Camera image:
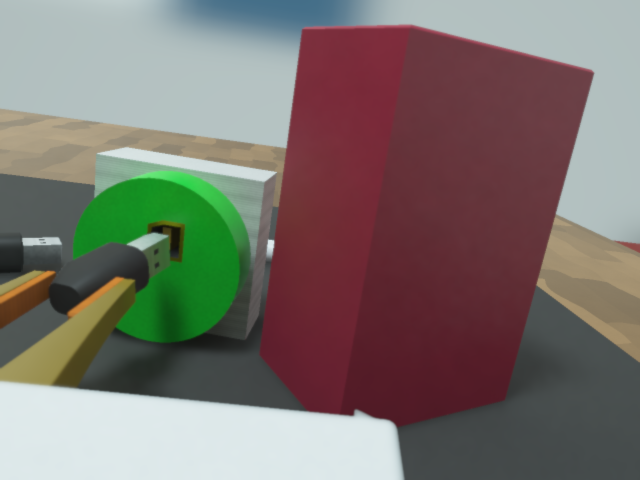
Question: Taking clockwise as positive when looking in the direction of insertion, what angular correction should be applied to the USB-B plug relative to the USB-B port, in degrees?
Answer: 4°
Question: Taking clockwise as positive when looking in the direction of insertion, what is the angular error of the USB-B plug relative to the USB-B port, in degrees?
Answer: -4°
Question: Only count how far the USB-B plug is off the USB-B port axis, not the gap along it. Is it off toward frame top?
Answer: No
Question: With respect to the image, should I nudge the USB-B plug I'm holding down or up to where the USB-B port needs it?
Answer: up
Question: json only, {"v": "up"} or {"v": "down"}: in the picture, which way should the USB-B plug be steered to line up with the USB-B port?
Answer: {"v": "up"}
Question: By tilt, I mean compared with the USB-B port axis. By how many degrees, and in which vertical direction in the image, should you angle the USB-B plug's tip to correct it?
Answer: 5° down
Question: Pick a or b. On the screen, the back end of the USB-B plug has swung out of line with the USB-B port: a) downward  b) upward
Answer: a
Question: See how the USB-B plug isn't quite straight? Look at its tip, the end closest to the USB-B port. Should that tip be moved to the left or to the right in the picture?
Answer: Left
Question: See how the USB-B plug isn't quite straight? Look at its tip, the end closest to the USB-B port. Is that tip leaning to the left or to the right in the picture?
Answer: Right
